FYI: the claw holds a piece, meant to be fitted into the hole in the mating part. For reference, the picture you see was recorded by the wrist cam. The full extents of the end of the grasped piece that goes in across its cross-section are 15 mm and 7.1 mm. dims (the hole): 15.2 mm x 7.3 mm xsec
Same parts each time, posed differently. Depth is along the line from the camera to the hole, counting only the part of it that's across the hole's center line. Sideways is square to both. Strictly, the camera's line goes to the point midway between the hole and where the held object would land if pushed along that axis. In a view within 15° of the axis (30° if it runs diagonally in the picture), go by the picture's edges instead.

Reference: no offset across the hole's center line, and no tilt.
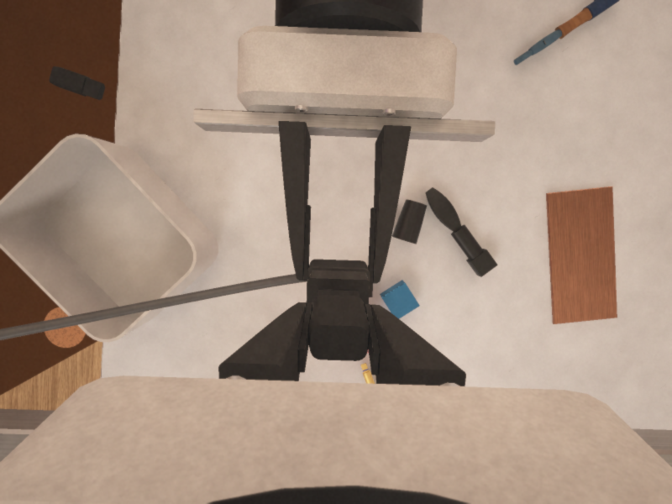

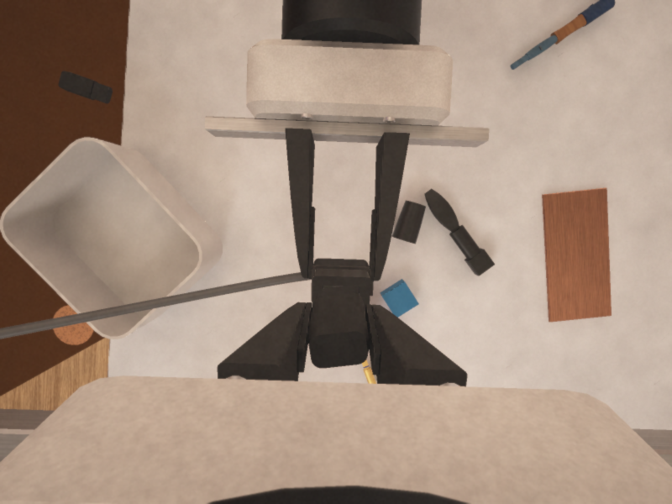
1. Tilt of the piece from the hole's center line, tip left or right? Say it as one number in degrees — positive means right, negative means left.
0

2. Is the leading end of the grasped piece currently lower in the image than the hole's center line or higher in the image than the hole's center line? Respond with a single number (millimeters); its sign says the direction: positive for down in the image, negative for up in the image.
-2.7

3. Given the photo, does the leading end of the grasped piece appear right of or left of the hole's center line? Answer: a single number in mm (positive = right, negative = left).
-1.1

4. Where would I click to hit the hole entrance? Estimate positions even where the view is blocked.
(341, 294)

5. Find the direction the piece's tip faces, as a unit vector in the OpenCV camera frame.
[0.01, -0.23, 0.97]

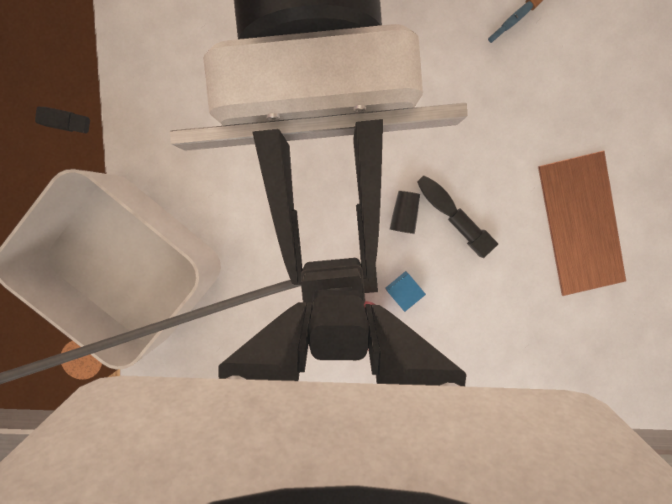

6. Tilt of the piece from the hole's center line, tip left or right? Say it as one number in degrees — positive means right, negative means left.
0

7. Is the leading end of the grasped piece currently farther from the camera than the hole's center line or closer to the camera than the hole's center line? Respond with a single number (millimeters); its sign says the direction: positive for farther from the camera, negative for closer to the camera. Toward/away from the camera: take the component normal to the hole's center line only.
-0.2

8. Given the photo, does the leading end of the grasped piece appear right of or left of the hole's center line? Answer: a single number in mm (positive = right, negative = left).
+2.1

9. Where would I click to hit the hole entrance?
(332, 297)

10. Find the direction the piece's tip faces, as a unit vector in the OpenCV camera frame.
[0.00, -0.15, 0.99]

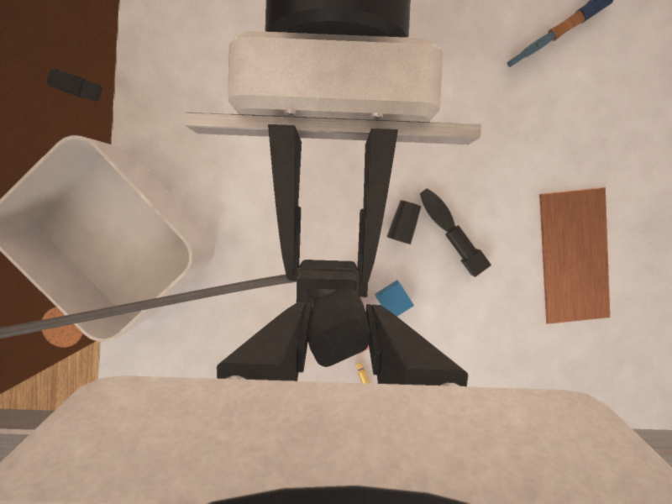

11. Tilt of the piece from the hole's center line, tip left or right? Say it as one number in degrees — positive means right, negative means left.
0

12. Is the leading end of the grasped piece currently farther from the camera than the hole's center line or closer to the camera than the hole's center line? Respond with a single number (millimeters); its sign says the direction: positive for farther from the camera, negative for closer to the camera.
-0.9

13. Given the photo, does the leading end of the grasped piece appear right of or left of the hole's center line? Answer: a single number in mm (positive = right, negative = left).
+4.5

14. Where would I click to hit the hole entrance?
(326, 298)

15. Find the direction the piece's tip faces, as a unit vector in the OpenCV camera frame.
[0.00, -0.15, 0.99]

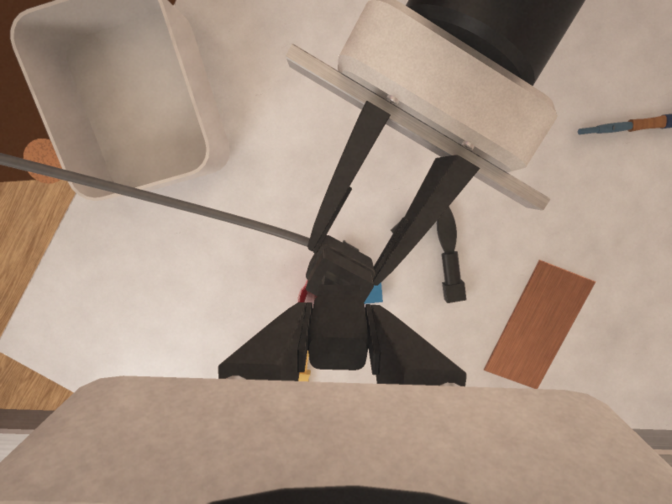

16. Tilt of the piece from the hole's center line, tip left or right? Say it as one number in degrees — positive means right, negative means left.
0

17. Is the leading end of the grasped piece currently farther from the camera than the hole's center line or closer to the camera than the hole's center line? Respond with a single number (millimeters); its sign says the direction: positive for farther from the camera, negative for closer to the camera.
0.0

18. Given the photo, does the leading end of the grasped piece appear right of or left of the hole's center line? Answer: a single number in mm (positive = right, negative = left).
0.0

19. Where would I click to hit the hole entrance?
(339, 287)

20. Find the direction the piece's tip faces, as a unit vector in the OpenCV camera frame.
[0.02, -0.27, 0.96]

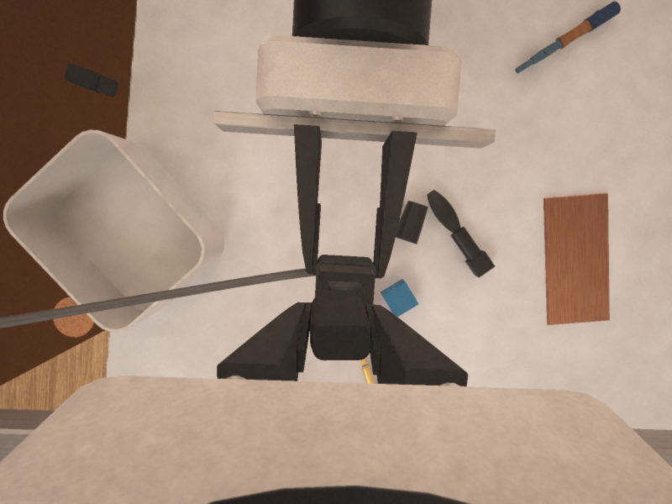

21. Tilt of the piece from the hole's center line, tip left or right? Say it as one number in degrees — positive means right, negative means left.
-2

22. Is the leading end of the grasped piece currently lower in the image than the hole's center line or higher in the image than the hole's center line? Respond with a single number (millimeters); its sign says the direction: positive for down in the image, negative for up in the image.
0.0

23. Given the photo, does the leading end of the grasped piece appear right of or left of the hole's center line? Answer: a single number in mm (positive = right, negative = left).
-4.3

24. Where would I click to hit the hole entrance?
(345, 290)

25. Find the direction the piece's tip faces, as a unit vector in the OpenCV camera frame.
[-0.04, -0.15, 0.99]

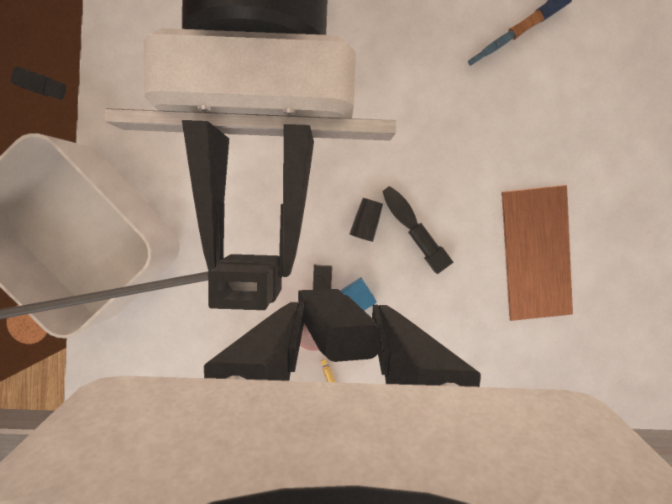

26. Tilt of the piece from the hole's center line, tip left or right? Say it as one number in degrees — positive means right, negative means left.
-14

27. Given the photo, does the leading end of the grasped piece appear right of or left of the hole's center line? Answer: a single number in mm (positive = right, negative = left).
+28.1

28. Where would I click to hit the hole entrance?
(237, 290)

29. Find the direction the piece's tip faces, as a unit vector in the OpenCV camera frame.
[-0.26, -0.17, 0.95]

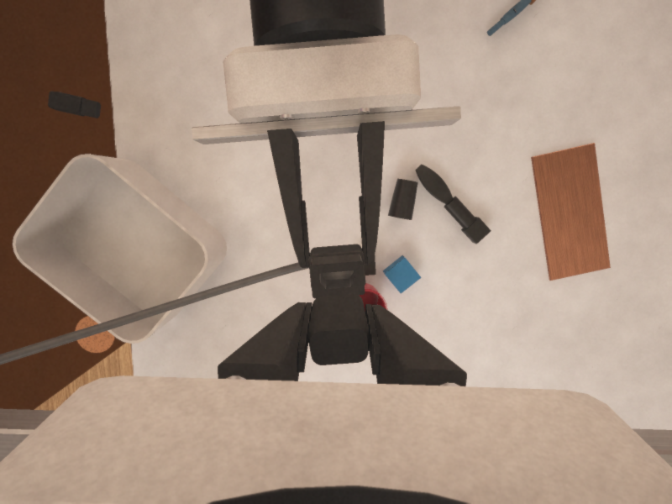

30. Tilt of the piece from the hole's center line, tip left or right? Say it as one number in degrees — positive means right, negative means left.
0

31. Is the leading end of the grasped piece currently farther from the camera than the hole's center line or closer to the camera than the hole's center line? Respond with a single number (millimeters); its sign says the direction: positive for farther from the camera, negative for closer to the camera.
0.0

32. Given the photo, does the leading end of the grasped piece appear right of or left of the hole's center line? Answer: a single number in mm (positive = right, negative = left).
+0.1

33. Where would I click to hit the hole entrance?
(337, 280)

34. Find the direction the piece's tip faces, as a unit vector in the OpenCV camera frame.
[0.00, -0.20, 0.98]
